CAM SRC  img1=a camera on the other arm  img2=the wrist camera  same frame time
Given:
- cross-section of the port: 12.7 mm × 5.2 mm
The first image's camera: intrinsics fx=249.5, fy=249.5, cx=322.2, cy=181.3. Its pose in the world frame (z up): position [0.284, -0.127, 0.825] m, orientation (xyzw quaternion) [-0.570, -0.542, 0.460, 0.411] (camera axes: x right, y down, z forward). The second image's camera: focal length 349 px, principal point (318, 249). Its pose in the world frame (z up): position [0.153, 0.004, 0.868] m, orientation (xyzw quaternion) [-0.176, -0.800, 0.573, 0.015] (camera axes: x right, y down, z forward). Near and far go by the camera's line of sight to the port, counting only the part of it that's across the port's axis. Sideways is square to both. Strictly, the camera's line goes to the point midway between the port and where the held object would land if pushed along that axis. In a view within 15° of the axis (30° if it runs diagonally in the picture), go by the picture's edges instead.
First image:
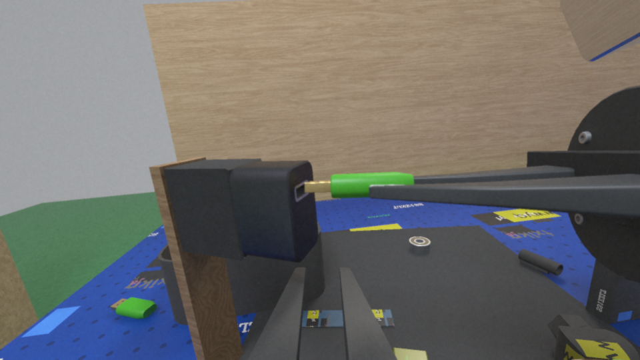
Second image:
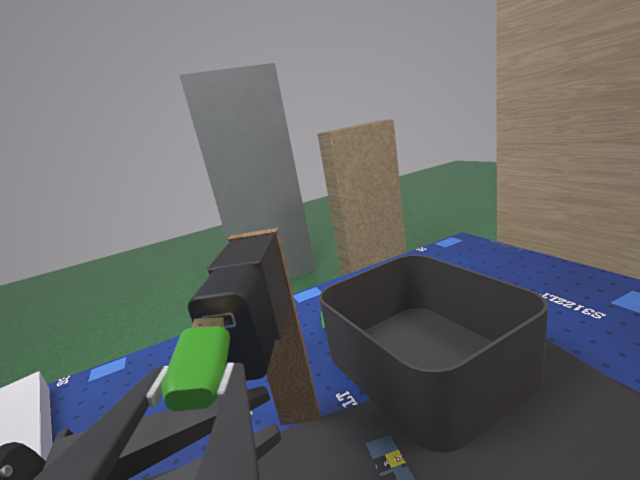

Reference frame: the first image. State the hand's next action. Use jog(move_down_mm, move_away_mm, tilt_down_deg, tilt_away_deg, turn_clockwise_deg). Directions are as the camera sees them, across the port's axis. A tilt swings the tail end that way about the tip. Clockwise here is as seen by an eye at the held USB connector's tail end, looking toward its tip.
jog(1.8, 2.8, 3, -11, -12)
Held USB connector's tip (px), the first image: (307, 186)
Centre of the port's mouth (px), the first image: (302, 190)
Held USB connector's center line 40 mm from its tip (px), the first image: (396, 183)
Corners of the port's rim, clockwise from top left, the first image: (295, 188), (307, 181), (308, 191), (296, 199)
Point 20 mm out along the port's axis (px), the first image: (341, 191)
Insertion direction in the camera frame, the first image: [-0.93, -0.02, 0.36]
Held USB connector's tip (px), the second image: (209, 322)
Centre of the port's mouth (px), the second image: (218, 321)
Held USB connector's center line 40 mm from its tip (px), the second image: (192, 386)
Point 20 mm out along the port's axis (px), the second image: (202, 349)
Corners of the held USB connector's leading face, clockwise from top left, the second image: (194, 318), (223, 316), (224, 326), (195, 327)
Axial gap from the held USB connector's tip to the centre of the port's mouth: 4.1 mm
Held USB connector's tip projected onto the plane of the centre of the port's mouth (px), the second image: (212, 317)
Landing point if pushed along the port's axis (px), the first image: (299, 186)
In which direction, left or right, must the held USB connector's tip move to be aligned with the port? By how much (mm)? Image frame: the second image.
Right, 3.3 mm
